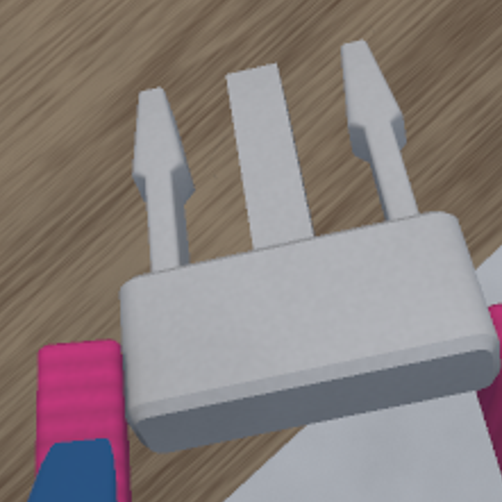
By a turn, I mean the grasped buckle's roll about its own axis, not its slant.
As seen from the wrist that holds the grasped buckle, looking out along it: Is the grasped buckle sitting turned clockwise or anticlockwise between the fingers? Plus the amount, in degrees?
13 deg anticlockwise
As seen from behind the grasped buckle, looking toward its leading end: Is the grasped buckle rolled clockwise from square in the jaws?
no
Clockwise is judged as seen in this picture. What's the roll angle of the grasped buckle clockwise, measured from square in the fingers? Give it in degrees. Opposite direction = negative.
-13
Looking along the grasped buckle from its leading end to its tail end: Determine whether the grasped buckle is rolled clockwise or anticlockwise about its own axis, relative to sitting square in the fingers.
clockwise
